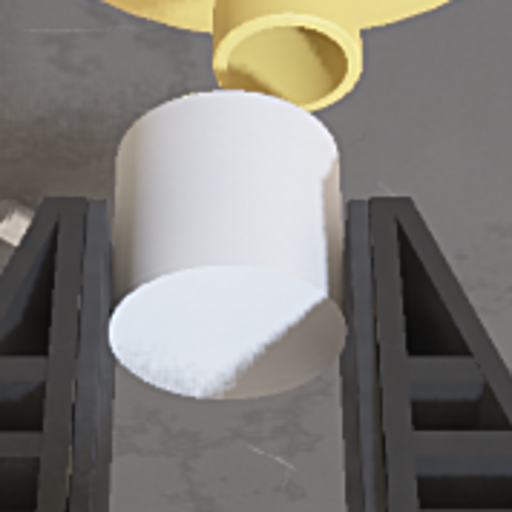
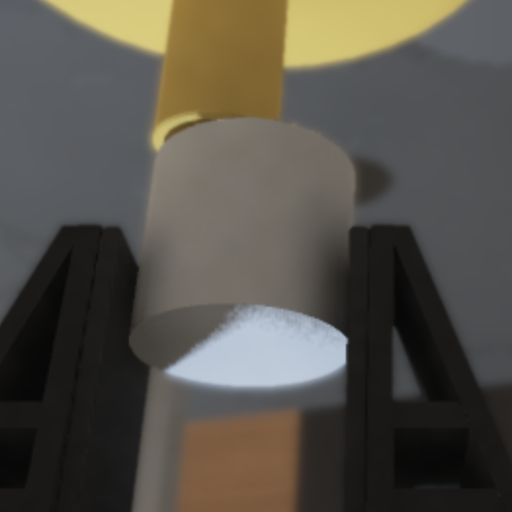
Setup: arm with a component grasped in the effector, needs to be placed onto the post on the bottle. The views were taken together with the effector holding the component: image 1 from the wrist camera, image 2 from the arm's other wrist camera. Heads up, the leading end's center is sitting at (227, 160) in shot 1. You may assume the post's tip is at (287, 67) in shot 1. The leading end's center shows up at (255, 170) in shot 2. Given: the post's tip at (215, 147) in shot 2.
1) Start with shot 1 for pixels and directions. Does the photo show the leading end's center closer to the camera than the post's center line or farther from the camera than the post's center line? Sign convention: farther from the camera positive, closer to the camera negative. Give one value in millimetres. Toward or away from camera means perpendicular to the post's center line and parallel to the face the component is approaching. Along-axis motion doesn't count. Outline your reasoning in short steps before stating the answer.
Shot 1: leading end at (227, 160), post at (287, 67)
Shot 2: leading end at (255, 170), post at (215, 147)
Let g be the gap along the axis, d the offset away from shot 1's camera, and s the offset to the right in shot 1
s ≈ -4.2 mm
In shot 1 it looks 6.4 mm out along the axis: 0.74 g + 0.67 d + 0.01 s = 6.4
In shot 2 it looks 1.5 mm out along the axis: 0.85 g - 0.51 d + 0.11 s = 1.5
Solving: g = 4.9 mm, d = 4.2 mm
Answer: +4.2
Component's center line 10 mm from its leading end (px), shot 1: (227, 278)
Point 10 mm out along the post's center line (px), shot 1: (290, 180)
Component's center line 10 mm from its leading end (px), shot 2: (246, 289)
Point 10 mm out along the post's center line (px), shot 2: (203, 256)
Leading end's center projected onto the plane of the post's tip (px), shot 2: (260, 118)
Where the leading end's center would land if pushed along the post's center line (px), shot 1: (227, 108)
